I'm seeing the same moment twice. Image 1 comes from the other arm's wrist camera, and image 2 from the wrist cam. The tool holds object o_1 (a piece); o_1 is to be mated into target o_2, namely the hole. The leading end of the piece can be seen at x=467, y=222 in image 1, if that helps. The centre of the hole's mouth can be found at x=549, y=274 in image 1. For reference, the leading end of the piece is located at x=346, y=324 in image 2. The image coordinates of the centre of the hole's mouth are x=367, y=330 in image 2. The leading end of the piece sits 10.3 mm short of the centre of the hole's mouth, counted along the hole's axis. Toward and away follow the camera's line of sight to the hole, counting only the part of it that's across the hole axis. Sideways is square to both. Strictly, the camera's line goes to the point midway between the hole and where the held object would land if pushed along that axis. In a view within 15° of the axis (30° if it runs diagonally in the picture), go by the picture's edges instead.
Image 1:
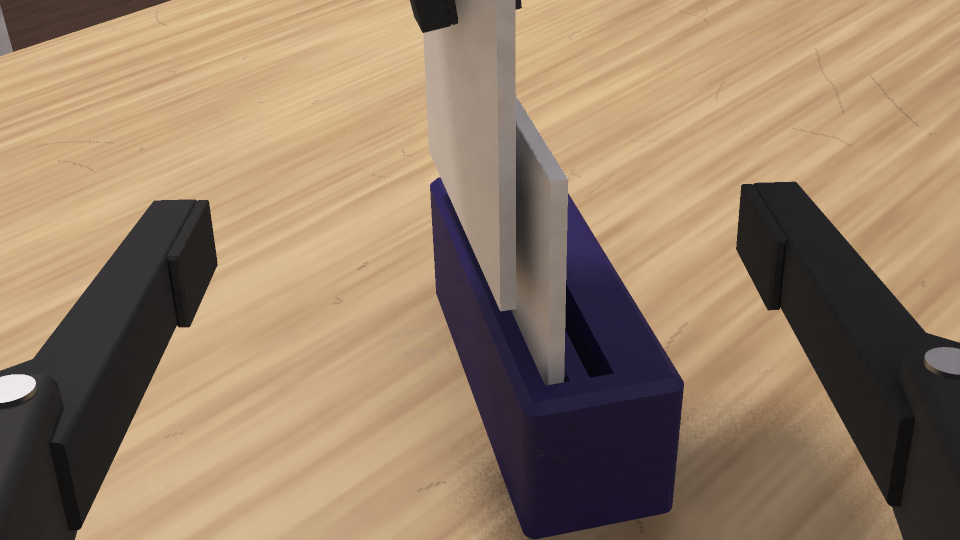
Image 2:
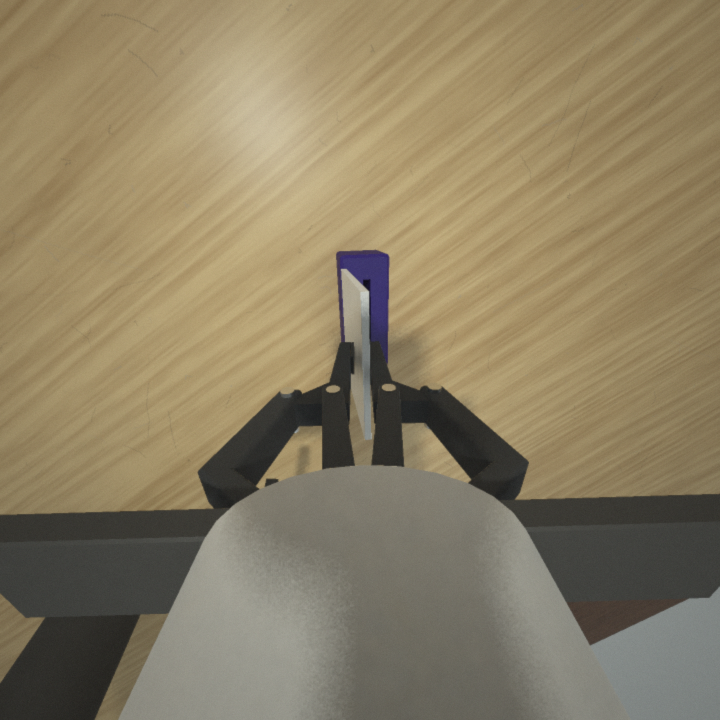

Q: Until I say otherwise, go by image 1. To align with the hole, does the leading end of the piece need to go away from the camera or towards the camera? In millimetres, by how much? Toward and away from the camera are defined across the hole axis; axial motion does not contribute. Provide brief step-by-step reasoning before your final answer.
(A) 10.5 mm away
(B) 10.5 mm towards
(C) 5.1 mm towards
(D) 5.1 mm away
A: Image 1: leading end at x=467, y=222, hole at x=549, y=274
Image 2: leading end at x=346, y=324, hole at x=367, y=330
Let g be the gap along the axis, d the offset away from image 1's camera, and s the offset to the right in image 1
s ≈ -17.2 mm
In image 1 it looks 11.0 mm out along the axis: 0.83 g + 0.56 d + 0.02 s = 11.0
In image 2 it looks -10.0 mm out along the axis: 0.37 g - 0.72 d + 0.59 s = -10.0
Solving: g = 10.3 mm, d = 5.1 mm
Answer: C

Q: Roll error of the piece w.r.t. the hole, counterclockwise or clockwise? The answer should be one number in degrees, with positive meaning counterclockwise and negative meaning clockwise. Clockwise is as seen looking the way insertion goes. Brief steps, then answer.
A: Across its leading end, its midline runs from x=460, y=222 to x=474, y=221
Matched to the hole, that would run from x=460, y=222 to x=474, y=221
So it's rolled about 0°
Answer: 0

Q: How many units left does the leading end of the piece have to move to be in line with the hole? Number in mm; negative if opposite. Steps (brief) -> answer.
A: Leading end at x=467, y=222, hole at x=549, y=274
Gap along the axis ≈ 10.3 mm
Pushed straight in, it lands at x=469, y=262
Its miss has a component of 80.0 px left
Scale that way ≈ 4.66 px/mm
Offset = 80.0 / 4.66 = 17.2 mm
Answer: -17.2

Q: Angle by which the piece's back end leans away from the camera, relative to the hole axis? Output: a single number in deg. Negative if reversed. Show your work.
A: Leading end at x=467, y=222
30 mm back along its center line: x=463, y=91
If it were straight, that would be at x=462, y=92
The difference has a component of 1.2 px away from the camera
At about 2.18 px/mm, that's 1.2 / 2.18 = 0.6 mm
Its back end leans asin(0.6 / 30) = 1° that way, so its leading end points towards the camera
Answer: 1
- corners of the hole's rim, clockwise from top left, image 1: x=497, y=196, x=517, y=193, x=614, y=373, x=589, y=377
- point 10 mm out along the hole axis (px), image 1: x=549, y=235
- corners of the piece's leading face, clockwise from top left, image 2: x=341, y=269, x=346, y=268, x=351, y=371, x=346, y=372
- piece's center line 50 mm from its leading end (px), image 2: x=358, y=354
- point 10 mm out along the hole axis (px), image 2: x=370, y=335
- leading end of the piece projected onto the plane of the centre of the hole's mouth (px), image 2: x=344, y=319

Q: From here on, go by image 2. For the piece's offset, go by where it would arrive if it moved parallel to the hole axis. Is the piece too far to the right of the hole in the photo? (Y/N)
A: N

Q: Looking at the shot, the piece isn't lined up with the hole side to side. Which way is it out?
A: Left
